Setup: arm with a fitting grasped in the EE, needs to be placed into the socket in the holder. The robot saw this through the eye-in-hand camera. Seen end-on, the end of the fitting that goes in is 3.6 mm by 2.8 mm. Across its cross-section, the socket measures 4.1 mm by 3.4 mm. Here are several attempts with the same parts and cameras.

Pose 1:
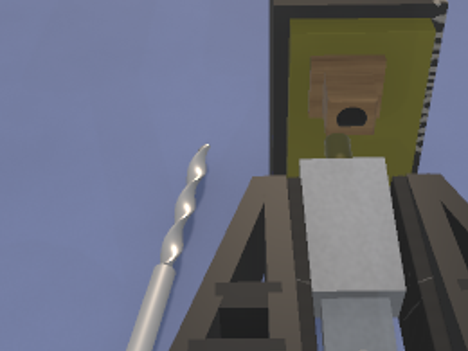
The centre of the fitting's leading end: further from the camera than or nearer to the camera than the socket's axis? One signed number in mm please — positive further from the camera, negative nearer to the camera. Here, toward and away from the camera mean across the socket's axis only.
0
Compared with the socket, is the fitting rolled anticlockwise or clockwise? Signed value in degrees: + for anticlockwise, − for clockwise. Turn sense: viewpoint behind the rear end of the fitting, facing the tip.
2.0
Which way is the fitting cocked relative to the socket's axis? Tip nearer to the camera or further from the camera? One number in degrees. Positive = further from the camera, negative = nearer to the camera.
-11.5
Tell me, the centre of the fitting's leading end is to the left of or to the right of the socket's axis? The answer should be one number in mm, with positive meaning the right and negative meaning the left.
-3
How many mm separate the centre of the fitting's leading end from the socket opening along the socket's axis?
4 mm

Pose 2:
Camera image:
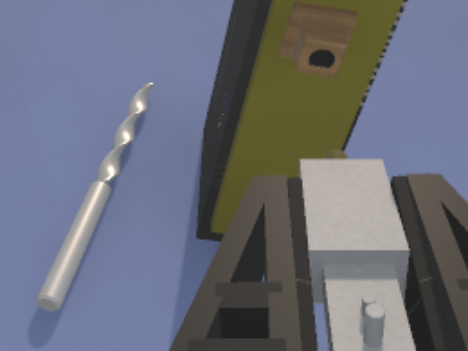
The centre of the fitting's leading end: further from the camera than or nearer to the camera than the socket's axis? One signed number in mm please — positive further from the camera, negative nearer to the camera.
3
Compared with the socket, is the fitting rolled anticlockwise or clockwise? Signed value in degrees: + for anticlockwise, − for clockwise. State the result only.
13.0
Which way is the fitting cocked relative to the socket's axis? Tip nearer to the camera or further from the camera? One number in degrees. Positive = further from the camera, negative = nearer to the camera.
11.9
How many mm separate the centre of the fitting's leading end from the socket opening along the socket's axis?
20 mm

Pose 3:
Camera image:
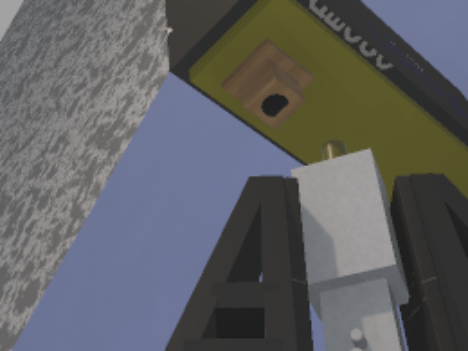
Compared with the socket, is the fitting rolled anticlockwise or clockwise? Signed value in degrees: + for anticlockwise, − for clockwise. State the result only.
-24.6
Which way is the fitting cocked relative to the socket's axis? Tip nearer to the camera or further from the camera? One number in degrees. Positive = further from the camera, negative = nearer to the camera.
-4.2
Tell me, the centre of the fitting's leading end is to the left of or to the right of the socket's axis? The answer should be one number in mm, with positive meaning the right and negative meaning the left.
6
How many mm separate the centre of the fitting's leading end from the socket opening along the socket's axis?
12 mm

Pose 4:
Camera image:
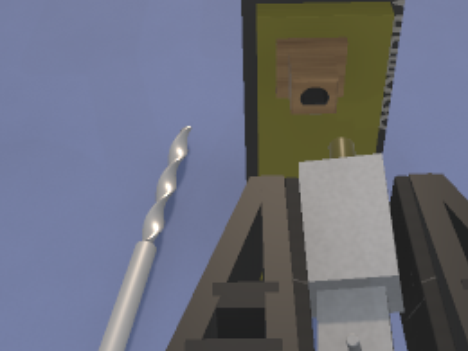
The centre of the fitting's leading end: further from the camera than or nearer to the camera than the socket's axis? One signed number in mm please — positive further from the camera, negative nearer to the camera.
1
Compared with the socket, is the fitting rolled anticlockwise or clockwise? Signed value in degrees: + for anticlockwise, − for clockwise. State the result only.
12.0
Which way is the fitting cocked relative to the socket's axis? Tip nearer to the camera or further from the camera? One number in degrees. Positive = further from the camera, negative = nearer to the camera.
-2.4
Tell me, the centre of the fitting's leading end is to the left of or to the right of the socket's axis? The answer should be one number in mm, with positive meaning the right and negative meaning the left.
3
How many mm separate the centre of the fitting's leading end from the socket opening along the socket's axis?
9 mm

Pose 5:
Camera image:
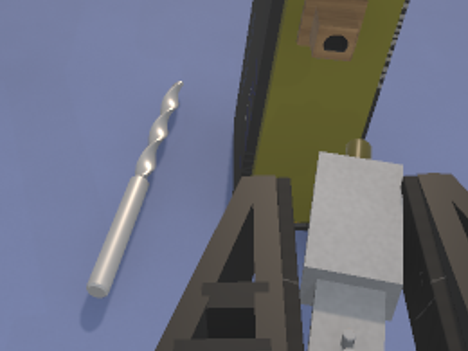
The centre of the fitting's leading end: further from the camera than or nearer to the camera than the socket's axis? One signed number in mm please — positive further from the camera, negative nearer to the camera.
-1
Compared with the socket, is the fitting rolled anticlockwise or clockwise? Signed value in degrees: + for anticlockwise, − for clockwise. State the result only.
5.1
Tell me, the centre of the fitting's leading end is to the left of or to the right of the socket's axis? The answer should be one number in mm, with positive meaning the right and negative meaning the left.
0
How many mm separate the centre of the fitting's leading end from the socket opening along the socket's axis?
27 mm

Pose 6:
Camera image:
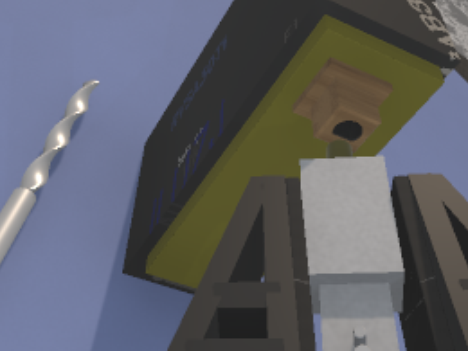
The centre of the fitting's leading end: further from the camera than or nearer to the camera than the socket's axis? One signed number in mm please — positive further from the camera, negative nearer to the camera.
0
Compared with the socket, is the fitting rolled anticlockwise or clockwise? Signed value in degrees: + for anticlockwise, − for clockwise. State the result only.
34.2
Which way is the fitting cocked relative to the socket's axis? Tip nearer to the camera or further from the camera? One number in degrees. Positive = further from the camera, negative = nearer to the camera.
1.5
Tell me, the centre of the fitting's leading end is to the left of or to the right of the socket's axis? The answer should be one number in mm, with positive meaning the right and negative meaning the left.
-2
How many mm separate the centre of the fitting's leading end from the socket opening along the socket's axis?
3 mm

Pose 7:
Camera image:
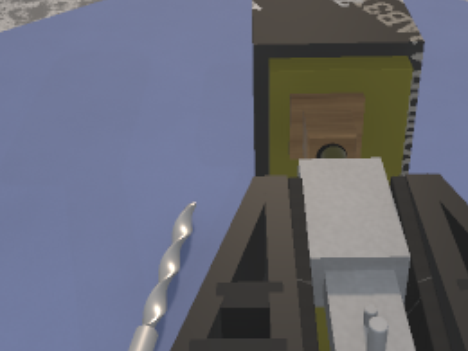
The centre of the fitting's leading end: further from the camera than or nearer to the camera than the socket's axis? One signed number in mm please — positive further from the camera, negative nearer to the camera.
0
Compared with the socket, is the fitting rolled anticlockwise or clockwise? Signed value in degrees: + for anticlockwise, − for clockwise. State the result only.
0.0
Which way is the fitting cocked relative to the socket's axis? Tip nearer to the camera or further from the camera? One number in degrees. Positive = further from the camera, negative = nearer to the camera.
0.3
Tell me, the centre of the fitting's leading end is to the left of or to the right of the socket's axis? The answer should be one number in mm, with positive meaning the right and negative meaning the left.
0
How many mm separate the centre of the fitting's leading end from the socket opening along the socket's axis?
0 mm

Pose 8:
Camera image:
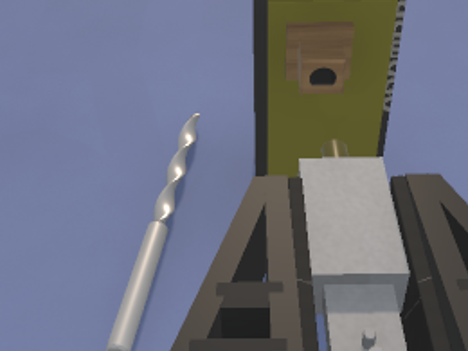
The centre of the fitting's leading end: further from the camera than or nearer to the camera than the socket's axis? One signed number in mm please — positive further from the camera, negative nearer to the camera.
0
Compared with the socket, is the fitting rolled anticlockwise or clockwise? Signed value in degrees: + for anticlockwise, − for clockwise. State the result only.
0.0
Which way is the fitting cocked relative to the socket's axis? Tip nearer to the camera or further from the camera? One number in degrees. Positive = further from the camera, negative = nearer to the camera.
0.0
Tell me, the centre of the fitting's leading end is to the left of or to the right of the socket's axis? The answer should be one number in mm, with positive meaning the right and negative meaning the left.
0
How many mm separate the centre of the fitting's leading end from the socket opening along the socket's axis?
16 mm
